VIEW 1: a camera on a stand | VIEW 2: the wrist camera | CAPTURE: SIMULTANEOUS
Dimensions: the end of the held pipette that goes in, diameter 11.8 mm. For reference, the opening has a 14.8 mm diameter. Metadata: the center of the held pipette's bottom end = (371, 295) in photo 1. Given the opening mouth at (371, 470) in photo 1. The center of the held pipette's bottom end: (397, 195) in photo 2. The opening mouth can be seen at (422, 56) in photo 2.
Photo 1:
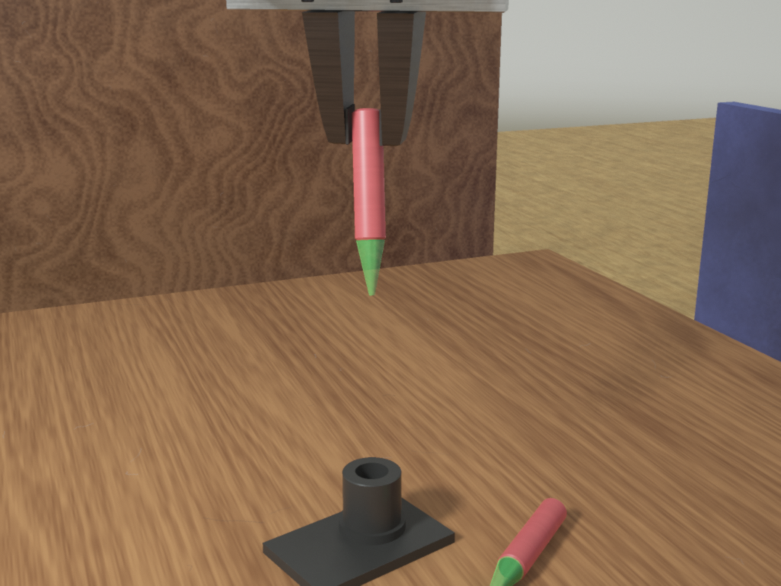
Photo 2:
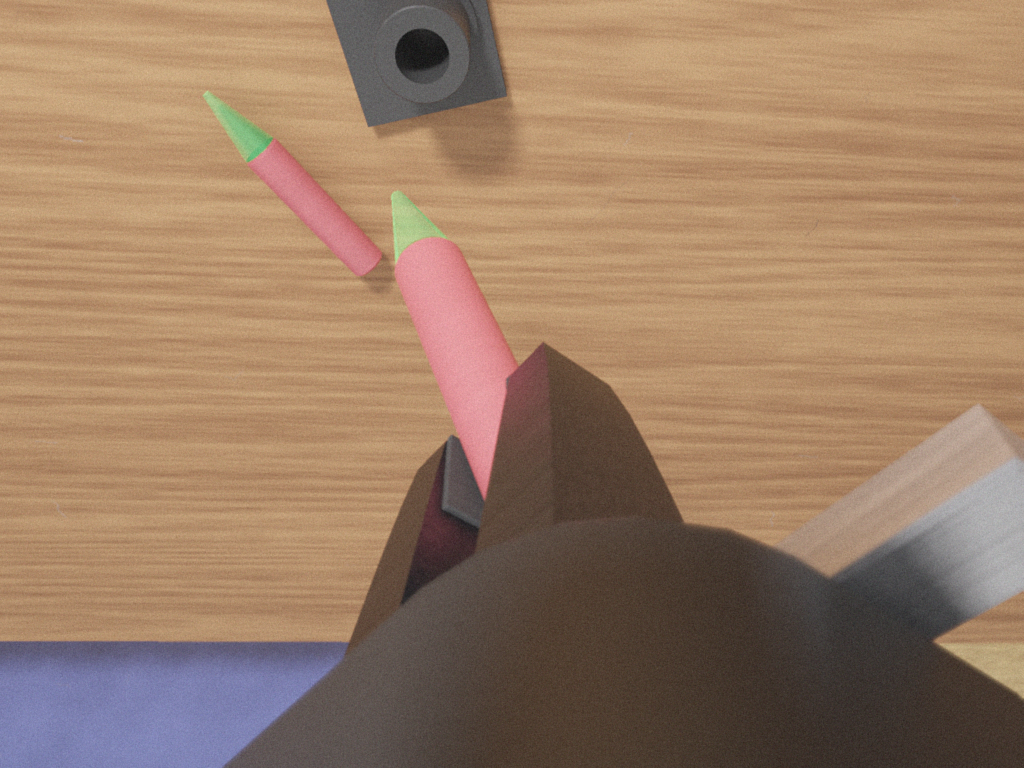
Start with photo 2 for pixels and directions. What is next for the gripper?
Tilt the held pipette's tail end 18.0 degrees to the left and 3.0 degrees toward the viewer, pivoting on its tip. Shift the held pipette 1.4 mm to the right. Then slide it straight in.
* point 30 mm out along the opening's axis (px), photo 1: (371, 408)
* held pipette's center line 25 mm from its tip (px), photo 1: (370, 234)
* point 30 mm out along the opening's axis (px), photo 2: (417, 98)
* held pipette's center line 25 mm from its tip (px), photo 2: (431, 271)
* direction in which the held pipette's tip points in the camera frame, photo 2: [-0.33, -0.68, 0.66]
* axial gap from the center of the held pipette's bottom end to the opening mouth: 82.1 mm
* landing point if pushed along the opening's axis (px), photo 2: (417, 55)
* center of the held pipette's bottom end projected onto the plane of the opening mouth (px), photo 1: (372, 472)
